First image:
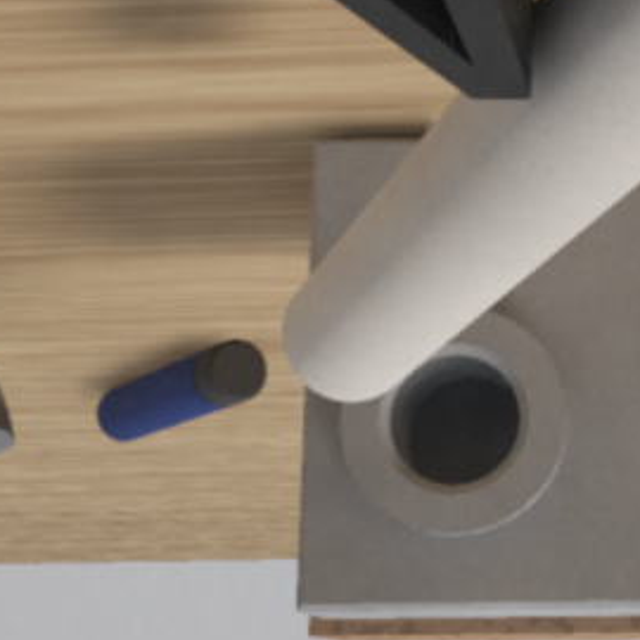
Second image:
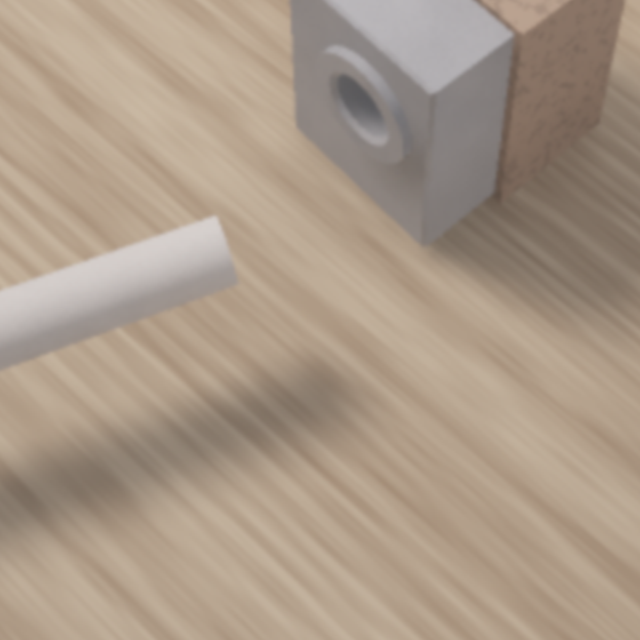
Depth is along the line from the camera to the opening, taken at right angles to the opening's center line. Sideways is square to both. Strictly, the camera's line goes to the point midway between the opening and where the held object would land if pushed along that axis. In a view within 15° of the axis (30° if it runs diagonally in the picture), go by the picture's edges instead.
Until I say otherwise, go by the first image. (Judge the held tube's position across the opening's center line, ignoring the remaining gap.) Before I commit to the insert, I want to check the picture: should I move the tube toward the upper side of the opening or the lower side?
Move it toward the lower side in the picture.
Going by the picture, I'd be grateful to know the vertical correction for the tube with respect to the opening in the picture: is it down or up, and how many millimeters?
Down, 3.5 mm
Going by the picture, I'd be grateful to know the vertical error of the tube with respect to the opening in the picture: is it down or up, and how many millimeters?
Up, 3.5 mm
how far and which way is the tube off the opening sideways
6.8 mm left
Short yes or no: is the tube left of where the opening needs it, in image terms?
Yes
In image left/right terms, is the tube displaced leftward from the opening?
Yes
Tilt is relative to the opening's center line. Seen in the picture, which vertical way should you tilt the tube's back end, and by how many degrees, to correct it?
Down, 3.0°
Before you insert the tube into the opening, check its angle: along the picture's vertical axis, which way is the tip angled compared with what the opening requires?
Down
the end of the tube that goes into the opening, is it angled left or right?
left
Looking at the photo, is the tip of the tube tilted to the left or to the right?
To the left.
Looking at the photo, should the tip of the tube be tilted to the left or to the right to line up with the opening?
To the right.
